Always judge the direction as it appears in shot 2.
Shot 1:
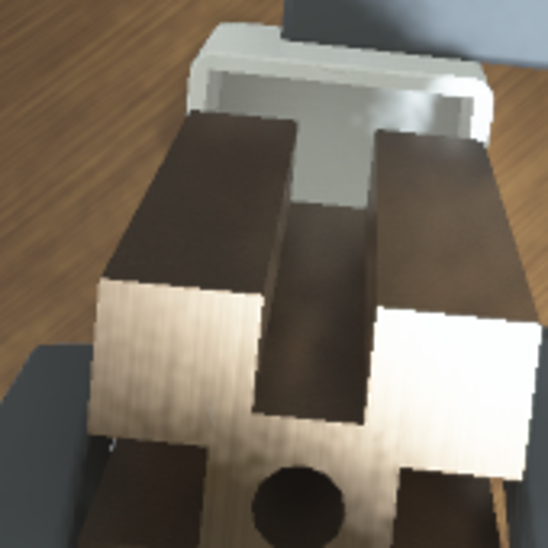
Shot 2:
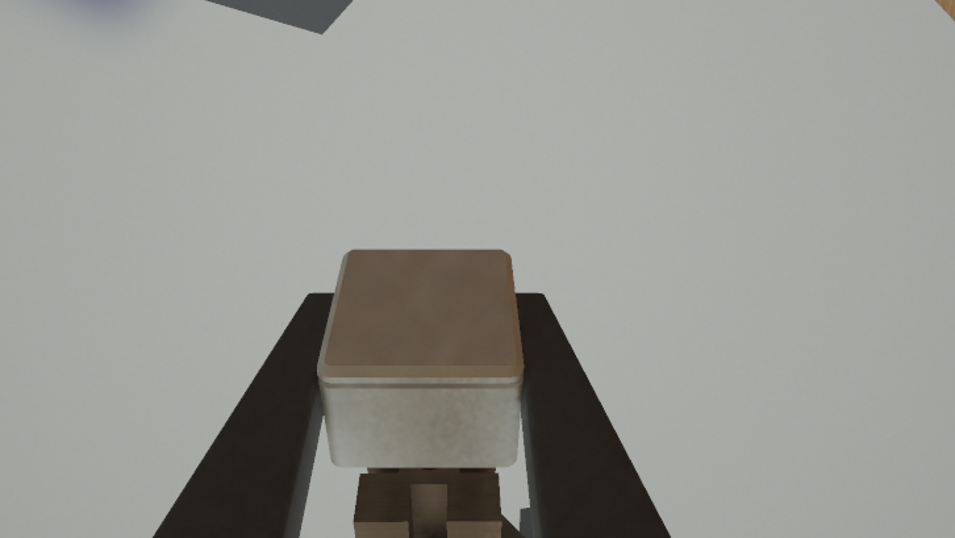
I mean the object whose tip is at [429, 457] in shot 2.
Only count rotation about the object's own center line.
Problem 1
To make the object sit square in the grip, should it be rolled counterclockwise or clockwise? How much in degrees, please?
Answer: clockwise, 7°
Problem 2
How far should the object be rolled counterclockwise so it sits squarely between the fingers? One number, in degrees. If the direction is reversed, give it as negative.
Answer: -7
